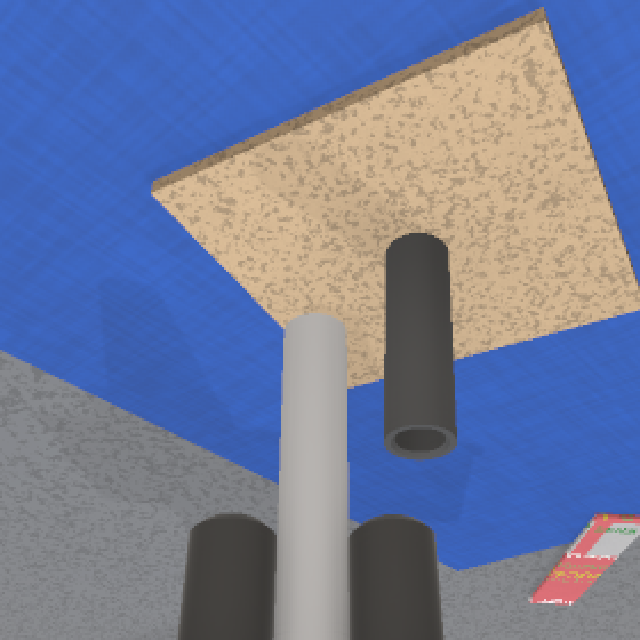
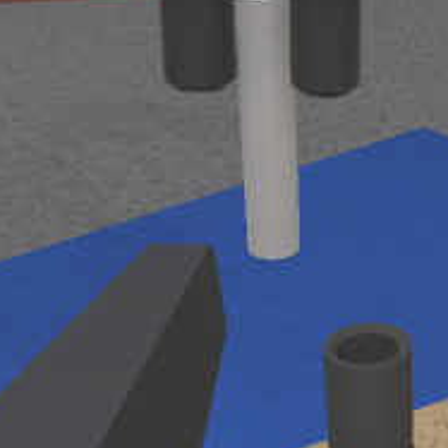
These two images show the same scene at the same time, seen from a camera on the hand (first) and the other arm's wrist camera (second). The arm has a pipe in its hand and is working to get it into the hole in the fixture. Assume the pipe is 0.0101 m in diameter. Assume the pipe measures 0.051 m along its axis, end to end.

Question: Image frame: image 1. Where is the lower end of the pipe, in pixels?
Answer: (315, 332)
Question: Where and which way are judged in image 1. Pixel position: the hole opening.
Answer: (420, 443)
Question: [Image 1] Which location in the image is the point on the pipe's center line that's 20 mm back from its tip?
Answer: (314, 441)
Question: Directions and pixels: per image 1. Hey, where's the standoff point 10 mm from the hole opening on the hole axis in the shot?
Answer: (421, 487)
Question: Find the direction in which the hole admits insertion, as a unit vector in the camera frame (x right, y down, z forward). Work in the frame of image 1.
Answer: [0.03, -0.87, 0.50]
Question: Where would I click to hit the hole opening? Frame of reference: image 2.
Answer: (366, 345)
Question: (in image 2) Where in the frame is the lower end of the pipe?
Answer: (274, 247)
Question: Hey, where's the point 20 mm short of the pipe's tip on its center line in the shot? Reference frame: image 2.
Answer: (269, 153)
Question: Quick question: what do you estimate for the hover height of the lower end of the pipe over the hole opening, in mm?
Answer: 0.4
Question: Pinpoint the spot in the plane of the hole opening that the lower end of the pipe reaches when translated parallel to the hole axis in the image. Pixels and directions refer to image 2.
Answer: (274, 248)
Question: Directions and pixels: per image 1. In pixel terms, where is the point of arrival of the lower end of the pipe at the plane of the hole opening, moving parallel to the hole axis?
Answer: (315, 330)
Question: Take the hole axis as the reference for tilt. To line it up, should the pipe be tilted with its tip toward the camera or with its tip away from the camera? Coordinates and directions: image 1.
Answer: Tilt it 2° with its tip away from the camera.
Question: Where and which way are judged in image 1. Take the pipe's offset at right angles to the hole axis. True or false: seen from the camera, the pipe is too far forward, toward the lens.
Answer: True
